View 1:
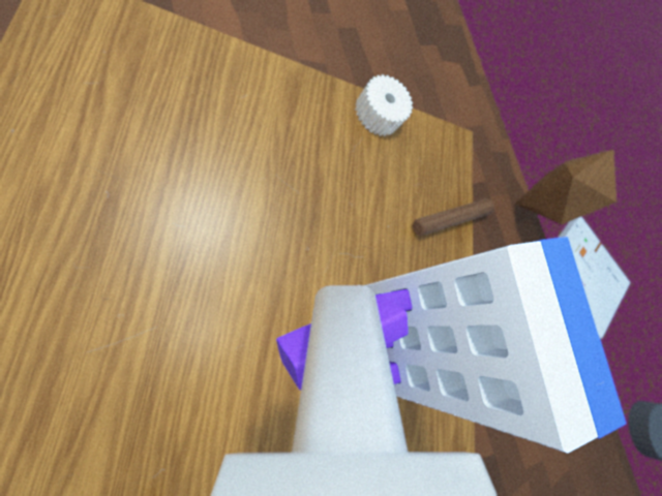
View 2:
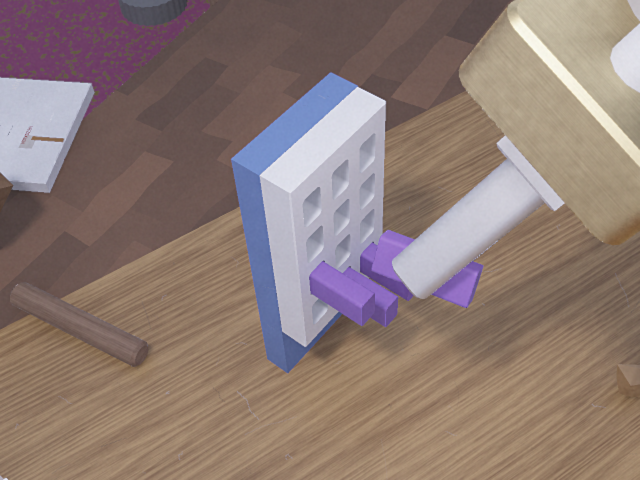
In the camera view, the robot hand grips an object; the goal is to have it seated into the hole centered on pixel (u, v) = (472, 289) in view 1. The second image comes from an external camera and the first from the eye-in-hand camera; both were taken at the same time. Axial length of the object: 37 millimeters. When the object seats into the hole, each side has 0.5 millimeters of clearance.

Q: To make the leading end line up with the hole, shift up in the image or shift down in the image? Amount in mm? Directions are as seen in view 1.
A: up, 2.3 mm
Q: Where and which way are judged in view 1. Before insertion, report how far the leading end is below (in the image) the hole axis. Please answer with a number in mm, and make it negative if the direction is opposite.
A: 2.3
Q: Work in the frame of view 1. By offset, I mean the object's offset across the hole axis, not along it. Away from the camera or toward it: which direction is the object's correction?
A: Toward the camera.
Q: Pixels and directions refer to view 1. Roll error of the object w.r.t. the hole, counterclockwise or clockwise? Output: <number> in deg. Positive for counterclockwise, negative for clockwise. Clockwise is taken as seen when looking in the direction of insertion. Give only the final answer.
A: -31
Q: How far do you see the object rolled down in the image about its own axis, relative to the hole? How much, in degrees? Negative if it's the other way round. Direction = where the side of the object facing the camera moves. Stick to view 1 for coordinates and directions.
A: 31
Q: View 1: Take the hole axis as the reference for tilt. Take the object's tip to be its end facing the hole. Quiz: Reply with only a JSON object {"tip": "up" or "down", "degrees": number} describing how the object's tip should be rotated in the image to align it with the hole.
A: {"tip": "down", "degrees": 12}
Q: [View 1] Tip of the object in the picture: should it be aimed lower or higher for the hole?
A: lower
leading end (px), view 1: (392, 313)
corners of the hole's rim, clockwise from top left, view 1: (453, 278), (487, 271), (495, 303), (460, 306)
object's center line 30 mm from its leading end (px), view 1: (308, 353)
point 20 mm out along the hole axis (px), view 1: (425, 299)
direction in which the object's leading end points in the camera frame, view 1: [0.86, -0.30, 0.41]
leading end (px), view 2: (379, 250)
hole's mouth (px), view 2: (312, 207)
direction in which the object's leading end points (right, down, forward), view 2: [-0.89, -0.34, 0.30]
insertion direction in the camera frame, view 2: [-0.78, -0.47, 0.41]
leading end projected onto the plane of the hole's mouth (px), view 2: (317, 213)
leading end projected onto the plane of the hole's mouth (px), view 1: (461, 299)
